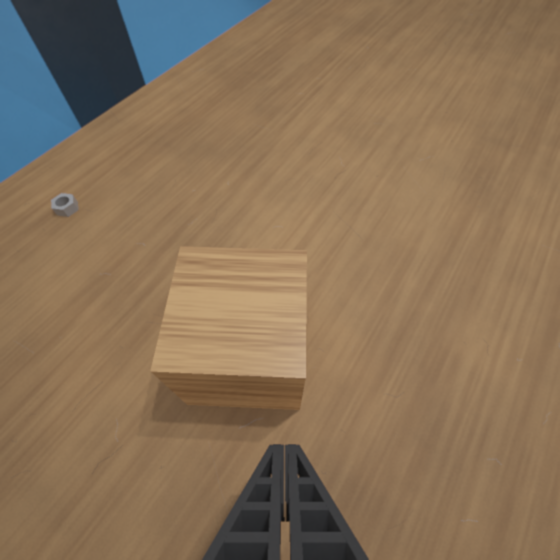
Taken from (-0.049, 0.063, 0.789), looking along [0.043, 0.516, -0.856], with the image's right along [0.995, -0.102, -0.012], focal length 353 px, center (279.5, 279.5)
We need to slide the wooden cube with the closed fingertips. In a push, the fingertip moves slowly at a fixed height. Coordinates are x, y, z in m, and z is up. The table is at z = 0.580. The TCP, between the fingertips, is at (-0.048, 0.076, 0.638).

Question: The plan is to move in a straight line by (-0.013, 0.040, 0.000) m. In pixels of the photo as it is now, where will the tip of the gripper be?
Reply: (245, 355)

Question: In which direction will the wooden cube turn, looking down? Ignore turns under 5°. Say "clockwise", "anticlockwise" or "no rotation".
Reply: no rotation
